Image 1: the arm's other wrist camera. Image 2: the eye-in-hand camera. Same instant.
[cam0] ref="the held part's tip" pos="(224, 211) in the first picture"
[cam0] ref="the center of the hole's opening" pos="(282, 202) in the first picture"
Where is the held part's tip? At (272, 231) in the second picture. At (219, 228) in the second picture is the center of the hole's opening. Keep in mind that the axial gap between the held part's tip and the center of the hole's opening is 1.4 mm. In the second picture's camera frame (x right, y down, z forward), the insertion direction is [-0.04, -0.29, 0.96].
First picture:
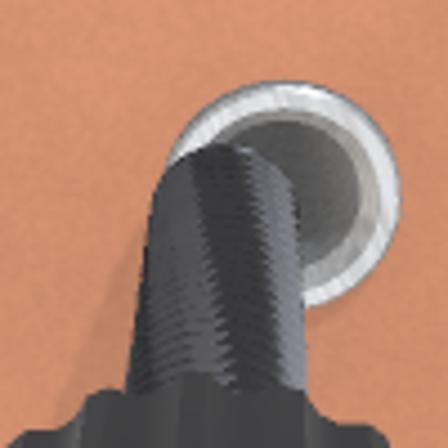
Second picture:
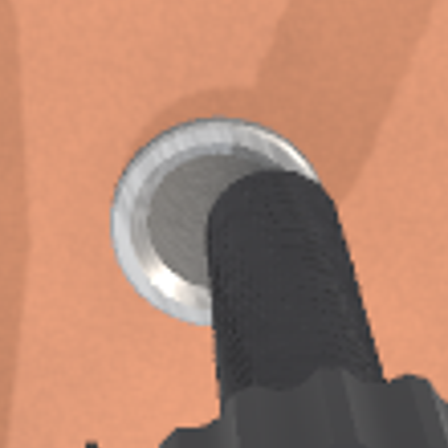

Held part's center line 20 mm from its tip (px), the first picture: (219, 314)
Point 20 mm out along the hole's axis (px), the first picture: (302, 300)
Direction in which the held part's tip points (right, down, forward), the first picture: [0.02, -0.31, 0.95]
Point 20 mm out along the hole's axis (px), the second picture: (213, 320)
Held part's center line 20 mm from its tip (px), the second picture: (289, 322)
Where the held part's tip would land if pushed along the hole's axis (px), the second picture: (272, 225)
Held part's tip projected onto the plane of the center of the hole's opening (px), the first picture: (224, 205)
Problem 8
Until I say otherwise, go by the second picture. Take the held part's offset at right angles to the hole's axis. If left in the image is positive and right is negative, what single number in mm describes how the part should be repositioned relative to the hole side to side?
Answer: +4.6 mm
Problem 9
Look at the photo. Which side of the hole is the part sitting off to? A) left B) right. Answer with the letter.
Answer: B
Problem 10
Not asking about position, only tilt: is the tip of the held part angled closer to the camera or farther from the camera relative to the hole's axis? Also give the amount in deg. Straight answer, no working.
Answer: 0.8° farther
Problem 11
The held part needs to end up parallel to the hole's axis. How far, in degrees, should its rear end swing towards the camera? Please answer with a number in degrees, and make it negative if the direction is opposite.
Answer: -0.8
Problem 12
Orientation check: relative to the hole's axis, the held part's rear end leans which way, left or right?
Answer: Right
